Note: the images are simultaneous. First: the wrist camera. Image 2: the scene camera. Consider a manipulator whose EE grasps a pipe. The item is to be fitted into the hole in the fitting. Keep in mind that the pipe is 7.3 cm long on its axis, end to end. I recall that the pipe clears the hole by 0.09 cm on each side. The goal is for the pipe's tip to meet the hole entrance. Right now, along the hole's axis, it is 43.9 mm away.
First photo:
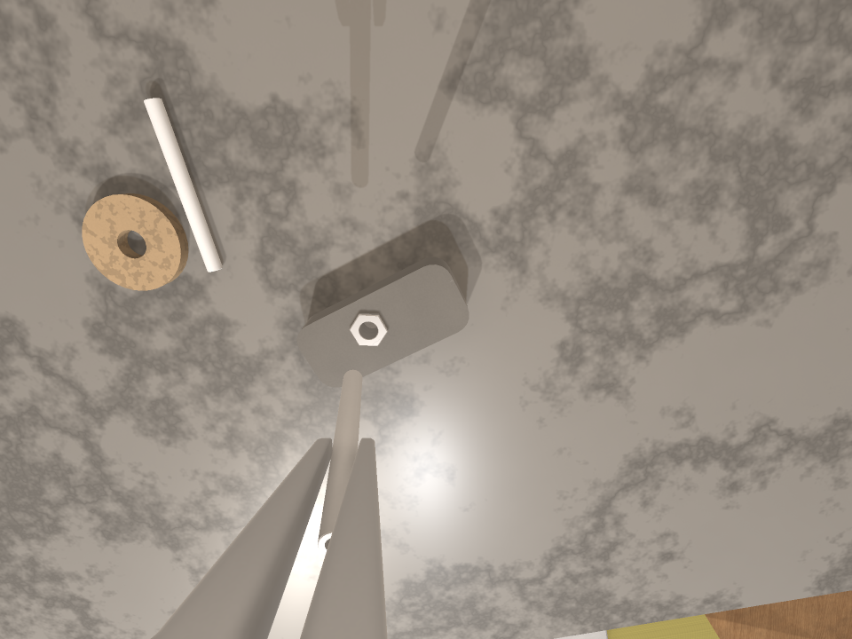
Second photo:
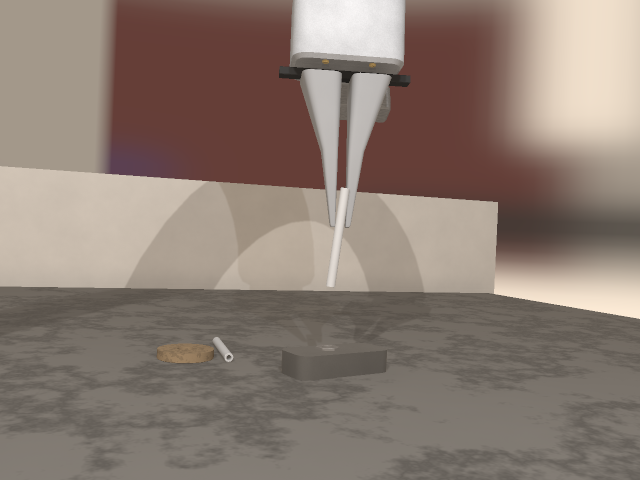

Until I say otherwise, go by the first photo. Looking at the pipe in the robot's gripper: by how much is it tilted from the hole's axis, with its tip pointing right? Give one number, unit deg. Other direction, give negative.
-6
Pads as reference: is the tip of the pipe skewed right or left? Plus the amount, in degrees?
Left, 6°
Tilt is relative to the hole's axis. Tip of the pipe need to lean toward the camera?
Yes
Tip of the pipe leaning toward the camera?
No
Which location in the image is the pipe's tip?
(353, 378)
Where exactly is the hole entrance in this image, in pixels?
(368, 330)
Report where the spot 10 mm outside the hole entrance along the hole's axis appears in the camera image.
(365, 339)
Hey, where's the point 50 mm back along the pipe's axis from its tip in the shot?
(342, 470)
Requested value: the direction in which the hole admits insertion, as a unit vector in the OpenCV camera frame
[0.00, -0.34, 0.94]
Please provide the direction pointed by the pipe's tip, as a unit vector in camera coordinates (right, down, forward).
[-0.11, -0.34, 0.94]
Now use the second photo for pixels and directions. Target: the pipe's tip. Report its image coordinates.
(330, 286)
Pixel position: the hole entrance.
(327, 346)
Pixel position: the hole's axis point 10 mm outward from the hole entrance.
(328, 332)
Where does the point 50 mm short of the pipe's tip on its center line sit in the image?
(340, 218)
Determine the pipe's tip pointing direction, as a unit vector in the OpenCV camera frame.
[-0.15, 0.99, -0.01]
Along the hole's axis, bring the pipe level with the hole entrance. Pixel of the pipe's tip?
(327, 346)
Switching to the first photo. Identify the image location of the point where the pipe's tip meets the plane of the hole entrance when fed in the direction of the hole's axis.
(368, 333)
